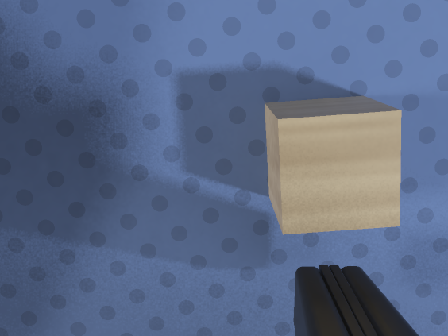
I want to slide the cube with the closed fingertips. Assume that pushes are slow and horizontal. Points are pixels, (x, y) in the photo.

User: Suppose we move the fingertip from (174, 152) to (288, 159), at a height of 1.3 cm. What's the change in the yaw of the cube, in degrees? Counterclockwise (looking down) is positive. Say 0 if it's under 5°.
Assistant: 0

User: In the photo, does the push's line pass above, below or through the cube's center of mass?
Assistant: Through it

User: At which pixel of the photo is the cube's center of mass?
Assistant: (326, 159)
